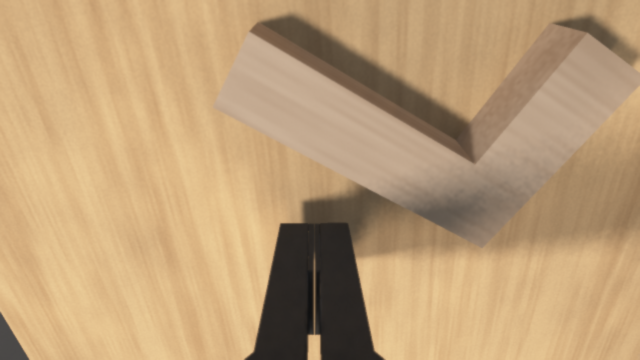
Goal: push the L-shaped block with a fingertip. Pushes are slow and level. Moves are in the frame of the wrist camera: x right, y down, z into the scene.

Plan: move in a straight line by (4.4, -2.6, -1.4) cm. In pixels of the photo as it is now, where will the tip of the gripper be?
(470, 168)

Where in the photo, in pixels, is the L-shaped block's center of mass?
(426, 133)

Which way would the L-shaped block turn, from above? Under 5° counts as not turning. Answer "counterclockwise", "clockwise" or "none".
counterclockwise
